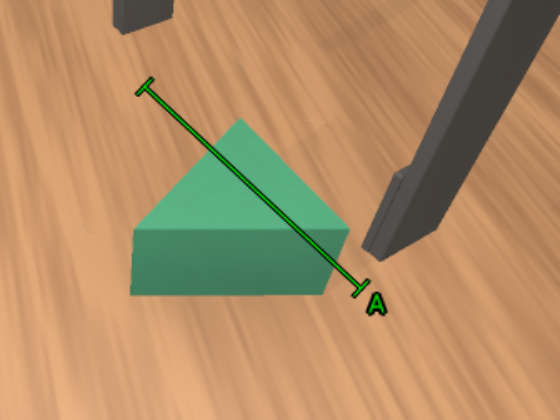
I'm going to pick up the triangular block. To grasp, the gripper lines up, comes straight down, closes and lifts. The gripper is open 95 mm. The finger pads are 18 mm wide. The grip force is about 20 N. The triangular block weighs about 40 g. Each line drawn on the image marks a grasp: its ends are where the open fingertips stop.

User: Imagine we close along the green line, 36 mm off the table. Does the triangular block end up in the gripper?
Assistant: No.
